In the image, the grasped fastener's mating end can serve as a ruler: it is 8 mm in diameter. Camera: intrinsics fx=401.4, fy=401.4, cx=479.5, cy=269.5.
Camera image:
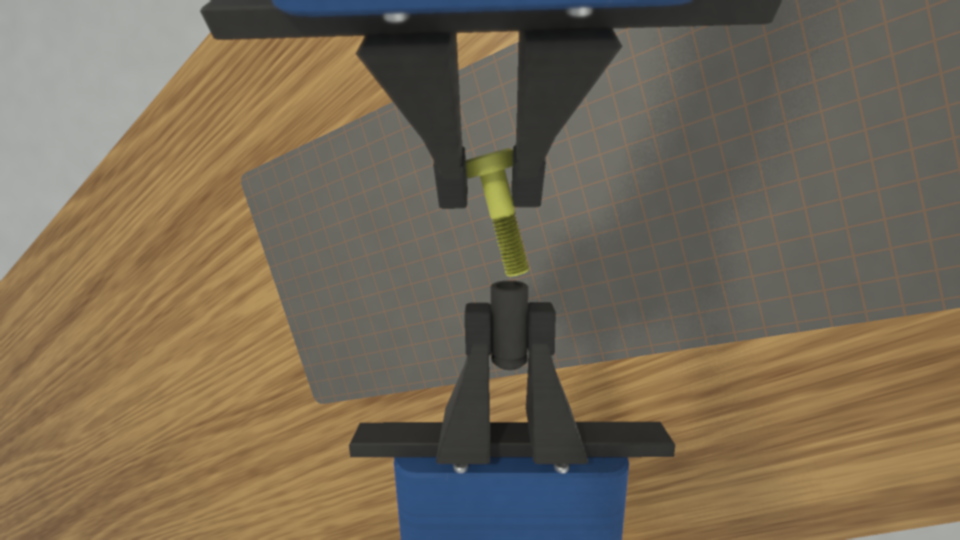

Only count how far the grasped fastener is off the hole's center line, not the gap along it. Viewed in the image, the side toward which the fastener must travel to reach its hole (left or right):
Left

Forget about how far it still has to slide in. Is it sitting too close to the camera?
Yes

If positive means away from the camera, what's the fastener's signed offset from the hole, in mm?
-2.2 mm

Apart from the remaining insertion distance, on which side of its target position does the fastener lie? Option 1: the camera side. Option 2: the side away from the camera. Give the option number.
1

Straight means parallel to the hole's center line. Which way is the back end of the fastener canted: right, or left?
It's canted left.

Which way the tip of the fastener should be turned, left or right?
It should be turned to the left.
